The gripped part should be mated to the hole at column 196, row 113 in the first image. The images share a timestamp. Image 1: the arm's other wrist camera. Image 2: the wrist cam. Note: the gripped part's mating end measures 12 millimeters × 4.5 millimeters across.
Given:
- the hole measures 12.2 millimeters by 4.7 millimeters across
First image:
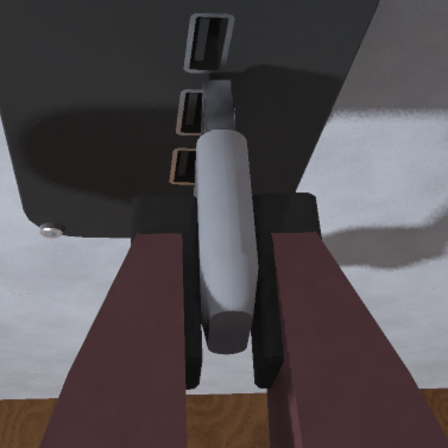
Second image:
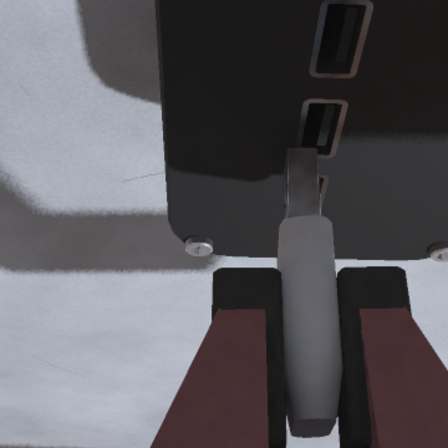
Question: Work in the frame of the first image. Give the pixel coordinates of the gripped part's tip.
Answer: (215, 104)
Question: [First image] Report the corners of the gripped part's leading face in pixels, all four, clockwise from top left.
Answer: (203, 79), (232, 79), (227, 128), (200, 128)
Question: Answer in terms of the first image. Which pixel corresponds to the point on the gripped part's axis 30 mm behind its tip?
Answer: (225, 276)
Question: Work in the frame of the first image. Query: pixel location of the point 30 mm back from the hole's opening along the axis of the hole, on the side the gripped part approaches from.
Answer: (202, 285)
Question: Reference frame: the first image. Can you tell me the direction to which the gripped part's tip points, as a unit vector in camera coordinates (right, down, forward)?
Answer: [0.00, -0.75, 0.66]
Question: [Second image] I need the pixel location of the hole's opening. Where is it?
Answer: (319, 129)
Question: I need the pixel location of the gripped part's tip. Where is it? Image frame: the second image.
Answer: (299, 167)
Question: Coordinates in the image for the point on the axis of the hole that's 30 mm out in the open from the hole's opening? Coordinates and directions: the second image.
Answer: (334, 322)
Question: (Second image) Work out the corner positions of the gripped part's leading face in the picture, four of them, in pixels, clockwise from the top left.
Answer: (286, 146), (317, 146), (311, 185), (283, 186)
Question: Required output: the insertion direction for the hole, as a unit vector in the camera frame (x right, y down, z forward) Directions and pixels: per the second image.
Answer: [-0.01, -0.81, 0.58]
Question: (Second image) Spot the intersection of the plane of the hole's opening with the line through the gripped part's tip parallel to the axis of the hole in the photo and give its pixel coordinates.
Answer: (298, 154)
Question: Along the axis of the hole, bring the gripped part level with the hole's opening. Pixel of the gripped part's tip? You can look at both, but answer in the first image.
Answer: (215, 92)
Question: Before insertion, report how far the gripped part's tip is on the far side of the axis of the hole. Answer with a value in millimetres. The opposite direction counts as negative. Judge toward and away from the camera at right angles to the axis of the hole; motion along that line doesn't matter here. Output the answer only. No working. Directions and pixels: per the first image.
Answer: -6
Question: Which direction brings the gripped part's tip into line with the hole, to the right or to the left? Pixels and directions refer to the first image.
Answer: Left
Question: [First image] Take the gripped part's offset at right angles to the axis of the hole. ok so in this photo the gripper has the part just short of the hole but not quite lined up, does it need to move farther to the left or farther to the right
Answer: farther to the left
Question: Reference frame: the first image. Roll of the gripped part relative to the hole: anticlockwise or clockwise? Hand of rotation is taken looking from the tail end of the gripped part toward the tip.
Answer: Anticlockwise
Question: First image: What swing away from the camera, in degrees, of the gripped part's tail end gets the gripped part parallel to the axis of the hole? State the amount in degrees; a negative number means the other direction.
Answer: +5.9
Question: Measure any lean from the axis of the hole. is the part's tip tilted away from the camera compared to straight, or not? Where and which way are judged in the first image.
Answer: yes
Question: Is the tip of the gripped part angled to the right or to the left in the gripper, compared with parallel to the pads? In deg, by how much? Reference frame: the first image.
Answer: Right, 0.3°
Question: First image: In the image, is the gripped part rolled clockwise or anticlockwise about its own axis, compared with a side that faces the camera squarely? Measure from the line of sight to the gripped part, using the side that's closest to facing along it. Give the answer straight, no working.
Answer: Clockwise
